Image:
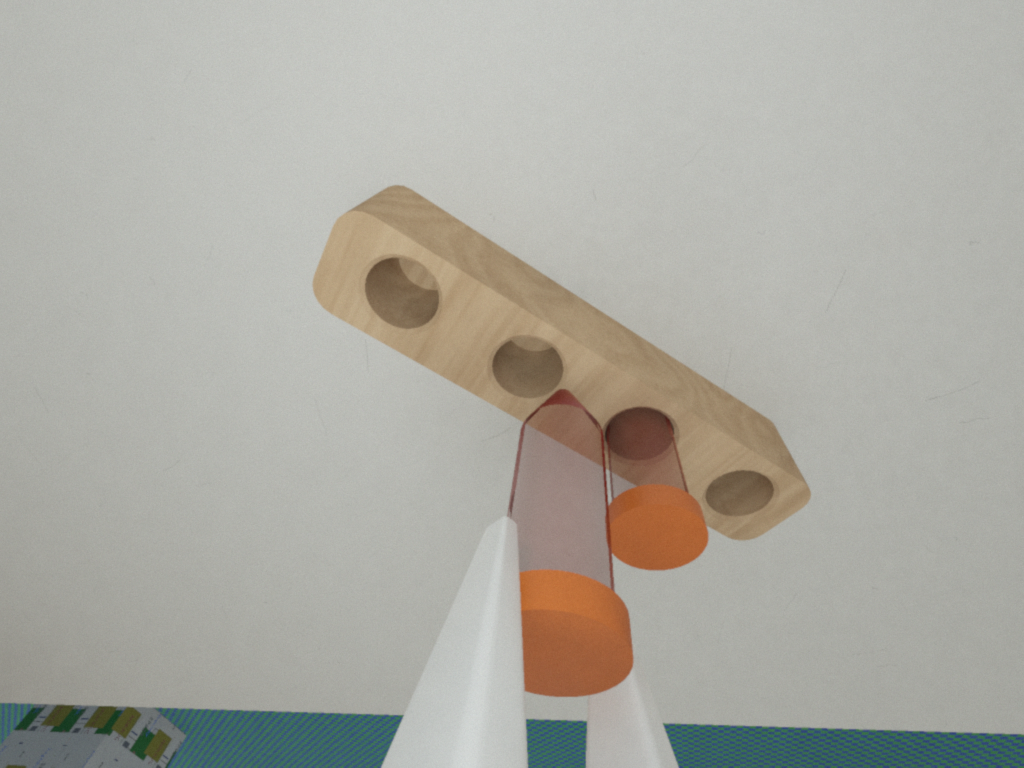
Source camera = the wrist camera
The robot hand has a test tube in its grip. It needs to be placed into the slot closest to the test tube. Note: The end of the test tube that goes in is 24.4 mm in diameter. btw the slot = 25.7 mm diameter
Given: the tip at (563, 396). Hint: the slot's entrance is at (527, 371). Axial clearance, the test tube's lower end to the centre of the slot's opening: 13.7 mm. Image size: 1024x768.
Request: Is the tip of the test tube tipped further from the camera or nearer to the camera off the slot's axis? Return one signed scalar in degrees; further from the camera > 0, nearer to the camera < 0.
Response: 0
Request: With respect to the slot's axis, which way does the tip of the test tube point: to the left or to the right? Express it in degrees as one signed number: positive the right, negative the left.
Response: 0
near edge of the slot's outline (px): (529, 339)
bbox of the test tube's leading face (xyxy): [553, 388, 572, 404]
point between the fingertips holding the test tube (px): (555, 566)
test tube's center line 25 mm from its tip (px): (560, 445)
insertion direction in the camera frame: [0.11, -0.54, 0.83]
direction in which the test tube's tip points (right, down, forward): [0.11, -0.54, 0.84]
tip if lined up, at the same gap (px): (523, 392)
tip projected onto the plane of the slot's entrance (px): (564, 374)
